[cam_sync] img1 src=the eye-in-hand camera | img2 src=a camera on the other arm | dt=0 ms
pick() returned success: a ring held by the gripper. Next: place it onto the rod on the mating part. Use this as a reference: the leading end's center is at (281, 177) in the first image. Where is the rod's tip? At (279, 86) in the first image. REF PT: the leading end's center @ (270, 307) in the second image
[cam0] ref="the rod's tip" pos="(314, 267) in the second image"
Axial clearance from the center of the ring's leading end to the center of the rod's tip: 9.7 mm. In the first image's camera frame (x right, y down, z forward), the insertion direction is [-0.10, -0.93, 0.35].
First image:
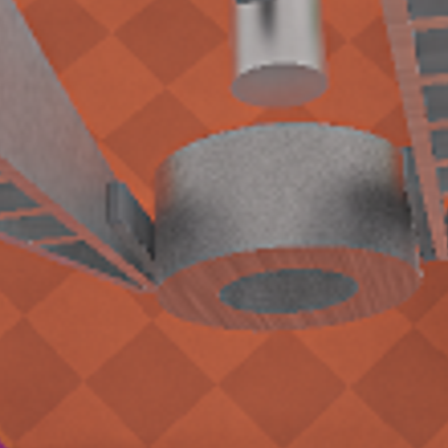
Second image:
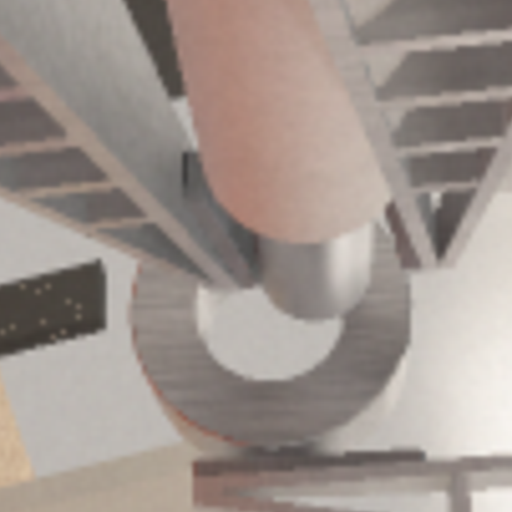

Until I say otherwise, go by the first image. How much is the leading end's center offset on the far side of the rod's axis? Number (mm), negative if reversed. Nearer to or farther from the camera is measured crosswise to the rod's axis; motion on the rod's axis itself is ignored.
5.4
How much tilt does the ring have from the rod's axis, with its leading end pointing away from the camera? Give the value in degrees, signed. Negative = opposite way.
0
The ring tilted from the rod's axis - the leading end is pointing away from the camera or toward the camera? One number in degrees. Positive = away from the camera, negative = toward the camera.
0
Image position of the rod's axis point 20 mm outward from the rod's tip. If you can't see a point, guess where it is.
(288, 239)
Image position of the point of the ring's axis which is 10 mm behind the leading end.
(286, 253)
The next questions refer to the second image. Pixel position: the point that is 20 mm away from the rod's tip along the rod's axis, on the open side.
(319, 322)
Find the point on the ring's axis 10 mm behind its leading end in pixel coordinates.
(274, 333)
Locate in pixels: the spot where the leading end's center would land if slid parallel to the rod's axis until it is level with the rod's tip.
(265, 280)
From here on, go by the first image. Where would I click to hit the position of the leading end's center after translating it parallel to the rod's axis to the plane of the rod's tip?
(277, 106)
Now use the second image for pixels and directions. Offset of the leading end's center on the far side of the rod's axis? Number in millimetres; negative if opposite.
-0.7
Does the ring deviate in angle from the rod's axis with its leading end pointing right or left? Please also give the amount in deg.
0 deg
